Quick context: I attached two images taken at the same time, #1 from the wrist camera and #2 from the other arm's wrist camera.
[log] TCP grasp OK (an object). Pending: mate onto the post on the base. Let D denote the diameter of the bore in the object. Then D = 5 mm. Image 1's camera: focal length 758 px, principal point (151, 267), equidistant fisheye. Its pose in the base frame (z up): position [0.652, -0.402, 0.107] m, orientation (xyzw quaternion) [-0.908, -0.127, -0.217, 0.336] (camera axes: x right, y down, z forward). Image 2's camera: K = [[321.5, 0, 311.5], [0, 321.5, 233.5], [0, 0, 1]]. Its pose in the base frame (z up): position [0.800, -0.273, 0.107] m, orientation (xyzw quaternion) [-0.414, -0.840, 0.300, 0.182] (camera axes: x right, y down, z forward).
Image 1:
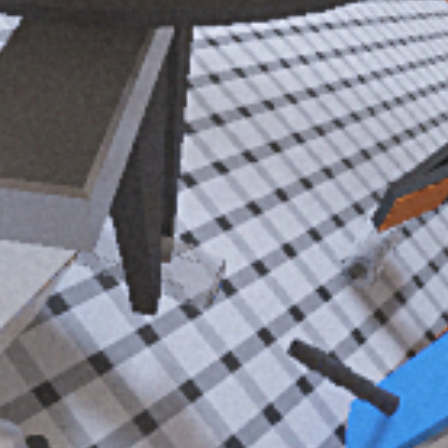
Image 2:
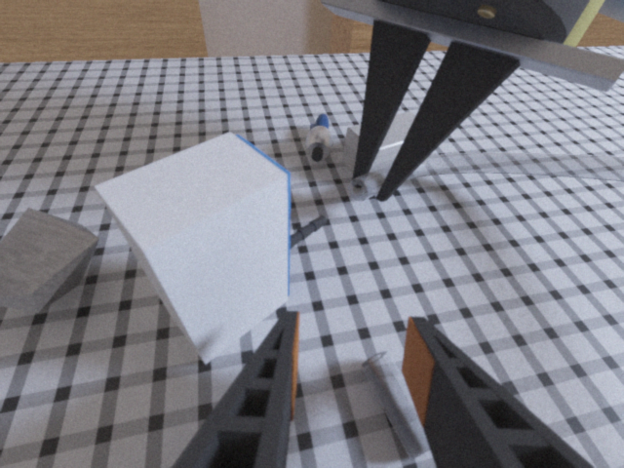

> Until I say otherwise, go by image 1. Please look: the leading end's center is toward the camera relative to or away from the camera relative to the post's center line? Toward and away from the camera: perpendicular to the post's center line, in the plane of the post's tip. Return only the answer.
toward

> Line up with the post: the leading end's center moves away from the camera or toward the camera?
away

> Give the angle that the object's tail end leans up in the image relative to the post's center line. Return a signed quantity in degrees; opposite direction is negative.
-11

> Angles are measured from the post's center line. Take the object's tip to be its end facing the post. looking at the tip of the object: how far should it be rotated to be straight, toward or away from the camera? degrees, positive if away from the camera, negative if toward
+7°

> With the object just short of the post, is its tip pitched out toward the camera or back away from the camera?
Out toward the camera

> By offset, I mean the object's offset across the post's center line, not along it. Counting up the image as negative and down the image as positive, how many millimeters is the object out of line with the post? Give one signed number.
-2.5 mm

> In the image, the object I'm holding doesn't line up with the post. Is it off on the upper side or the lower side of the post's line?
upper
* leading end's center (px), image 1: (216, 284)
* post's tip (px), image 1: (292, 346)
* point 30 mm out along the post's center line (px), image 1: (158, 265)
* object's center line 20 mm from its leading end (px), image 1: (110, 246)
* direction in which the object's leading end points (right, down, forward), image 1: [0.94, 0.33, 0.06]
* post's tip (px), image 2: (324, 219)
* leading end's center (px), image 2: (357, 190)
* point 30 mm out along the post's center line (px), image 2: (372, 187)
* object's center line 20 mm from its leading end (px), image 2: (382, 178)
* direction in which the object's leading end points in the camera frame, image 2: [-0.66, 0.36, -0.66]
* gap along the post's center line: 19.8 mm
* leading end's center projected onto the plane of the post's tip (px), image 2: (324, 212)
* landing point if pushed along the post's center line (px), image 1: (304, 337)

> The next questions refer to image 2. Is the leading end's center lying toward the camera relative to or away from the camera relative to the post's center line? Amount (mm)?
toward, 3.0 mm

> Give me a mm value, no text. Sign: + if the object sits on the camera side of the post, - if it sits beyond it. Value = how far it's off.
3.0
